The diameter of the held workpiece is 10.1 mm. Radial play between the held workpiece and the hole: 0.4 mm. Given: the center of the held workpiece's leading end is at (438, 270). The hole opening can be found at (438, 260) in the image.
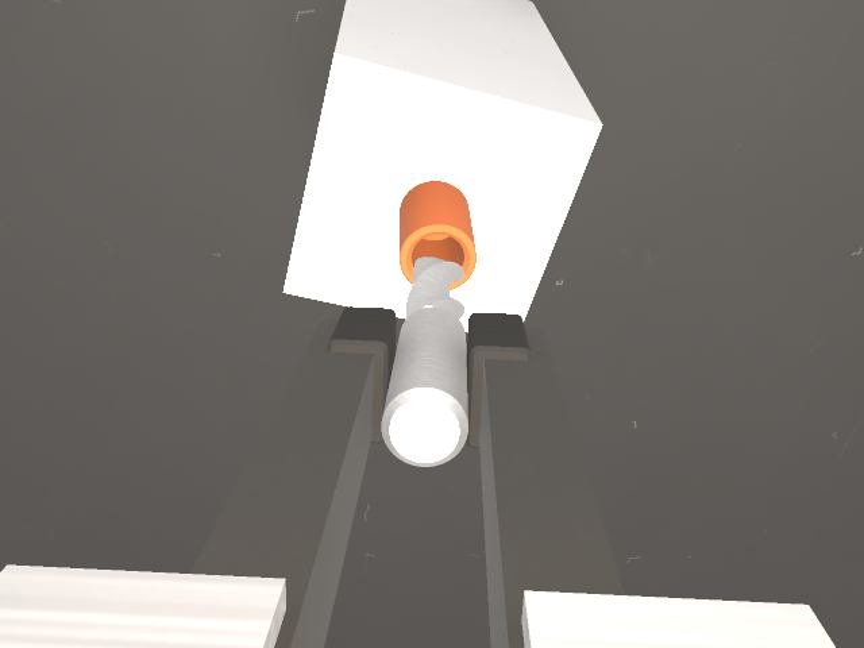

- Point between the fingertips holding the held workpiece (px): (431, 356)
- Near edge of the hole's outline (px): (436, 236)
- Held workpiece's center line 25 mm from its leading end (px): (435, 305)
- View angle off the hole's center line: 29 deg
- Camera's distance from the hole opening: 17.4 cm
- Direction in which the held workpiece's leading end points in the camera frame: [0.03, -0.30, 0.95]
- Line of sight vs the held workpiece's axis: 14 deg
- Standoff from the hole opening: 4.0 mm
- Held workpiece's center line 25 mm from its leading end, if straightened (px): (444, 340)
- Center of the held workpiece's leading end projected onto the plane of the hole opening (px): (438, 260)
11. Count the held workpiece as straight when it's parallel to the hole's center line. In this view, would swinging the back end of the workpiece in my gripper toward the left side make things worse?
Yes
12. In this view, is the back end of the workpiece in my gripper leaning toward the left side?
Yes
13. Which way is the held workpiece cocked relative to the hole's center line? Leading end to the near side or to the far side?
Far side
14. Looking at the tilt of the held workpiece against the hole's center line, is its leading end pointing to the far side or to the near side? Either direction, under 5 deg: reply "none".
Far side
